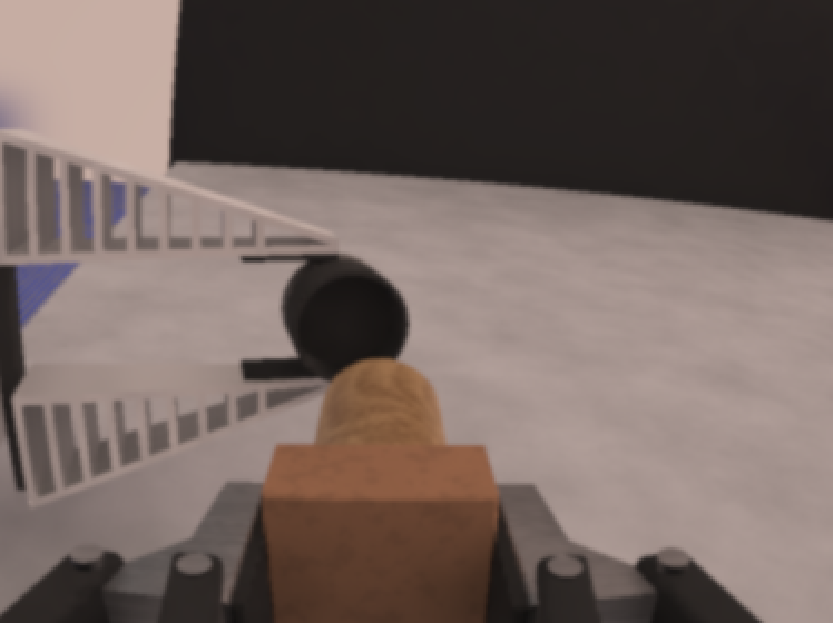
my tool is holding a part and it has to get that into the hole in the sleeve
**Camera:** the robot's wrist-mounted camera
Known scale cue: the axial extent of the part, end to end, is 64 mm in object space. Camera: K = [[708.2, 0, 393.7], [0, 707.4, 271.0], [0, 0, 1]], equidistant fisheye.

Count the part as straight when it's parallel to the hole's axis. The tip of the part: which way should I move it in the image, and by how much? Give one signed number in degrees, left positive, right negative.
15°
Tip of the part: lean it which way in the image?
Left
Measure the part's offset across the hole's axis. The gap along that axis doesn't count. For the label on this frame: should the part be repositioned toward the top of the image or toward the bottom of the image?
Top
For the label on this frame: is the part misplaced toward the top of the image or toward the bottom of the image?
Bottom
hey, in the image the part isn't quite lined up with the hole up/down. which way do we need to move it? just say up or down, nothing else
up
